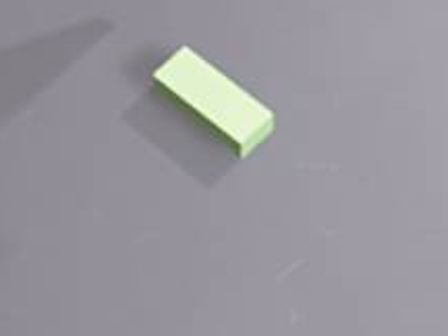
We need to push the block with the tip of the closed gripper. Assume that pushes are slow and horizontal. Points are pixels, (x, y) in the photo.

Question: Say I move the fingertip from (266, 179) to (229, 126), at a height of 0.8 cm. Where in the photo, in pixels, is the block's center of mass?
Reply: (213, 102)

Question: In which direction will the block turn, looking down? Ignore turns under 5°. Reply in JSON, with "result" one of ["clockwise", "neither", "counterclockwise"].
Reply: {"result": "neither"}
